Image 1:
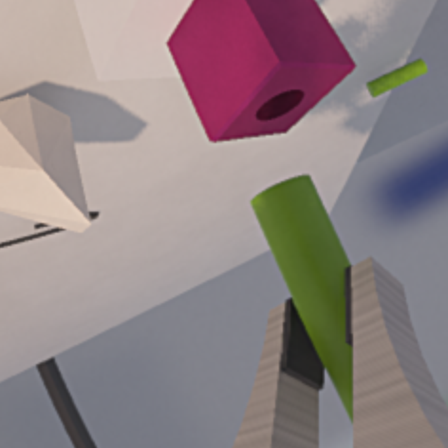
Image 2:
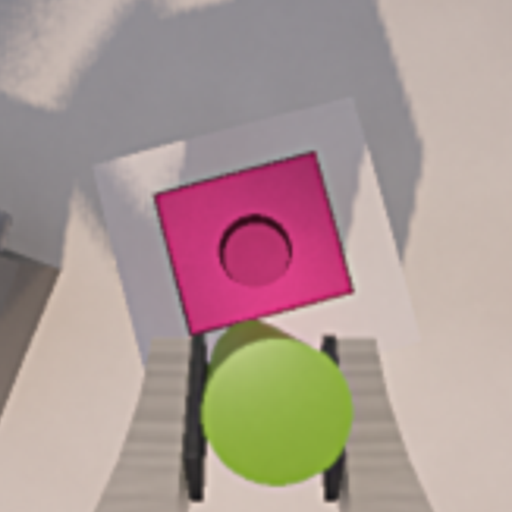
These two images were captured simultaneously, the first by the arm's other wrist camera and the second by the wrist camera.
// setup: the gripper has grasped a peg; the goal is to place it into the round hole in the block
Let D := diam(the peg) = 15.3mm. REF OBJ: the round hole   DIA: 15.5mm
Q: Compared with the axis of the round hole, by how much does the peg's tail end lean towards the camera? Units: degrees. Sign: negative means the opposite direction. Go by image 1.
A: -1

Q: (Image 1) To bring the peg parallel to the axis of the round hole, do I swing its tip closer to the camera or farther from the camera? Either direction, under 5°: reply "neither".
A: neither

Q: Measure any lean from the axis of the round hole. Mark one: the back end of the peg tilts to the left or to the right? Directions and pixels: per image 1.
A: left

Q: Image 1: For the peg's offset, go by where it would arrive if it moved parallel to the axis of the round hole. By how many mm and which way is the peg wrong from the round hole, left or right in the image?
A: 10 mm left

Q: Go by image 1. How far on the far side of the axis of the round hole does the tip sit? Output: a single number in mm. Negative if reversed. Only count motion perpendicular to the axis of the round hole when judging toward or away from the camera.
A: -19
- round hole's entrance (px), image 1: (280, 105)
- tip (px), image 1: (280, 189)
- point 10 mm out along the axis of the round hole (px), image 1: (295, 134)
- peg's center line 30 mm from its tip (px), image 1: (334, 309)
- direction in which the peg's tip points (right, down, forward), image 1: [-0.42, -0.90, 0.12]
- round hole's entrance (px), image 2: (255, 250)
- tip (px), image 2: (253, 363)
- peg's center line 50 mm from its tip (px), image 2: (273, 404)
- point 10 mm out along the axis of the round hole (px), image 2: (254, 247)
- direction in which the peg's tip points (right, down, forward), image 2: [-0.06, 0.10, 0.99]
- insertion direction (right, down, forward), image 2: [0.00, 0.10, 0.99]
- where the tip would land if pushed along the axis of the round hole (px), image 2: (255, 352)
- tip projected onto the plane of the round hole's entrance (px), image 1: (233, 96)
